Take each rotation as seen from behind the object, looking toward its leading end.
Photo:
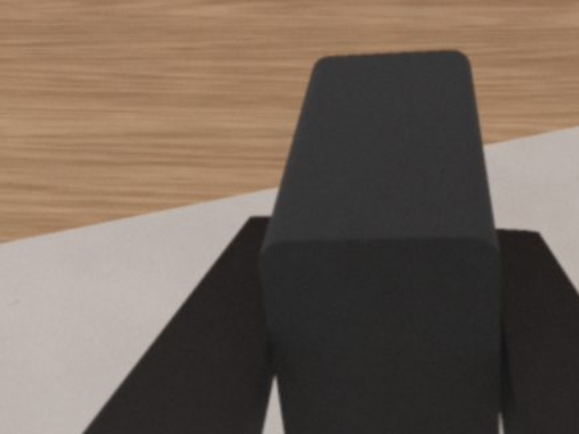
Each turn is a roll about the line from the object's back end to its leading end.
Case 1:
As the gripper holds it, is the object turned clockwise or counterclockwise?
Counterclockwise
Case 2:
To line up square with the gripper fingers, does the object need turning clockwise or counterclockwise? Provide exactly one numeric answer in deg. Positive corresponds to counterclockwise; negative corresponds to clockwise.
-5
